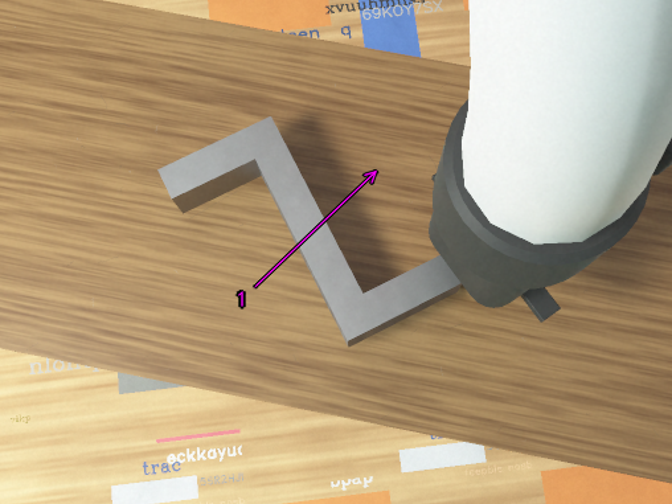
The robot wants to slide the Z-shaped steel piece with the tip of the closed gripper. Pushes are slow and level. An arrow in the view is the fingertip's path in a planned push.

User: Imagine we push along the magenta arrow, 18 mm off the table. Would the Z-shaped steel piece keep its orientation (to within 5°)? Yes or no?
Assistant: No
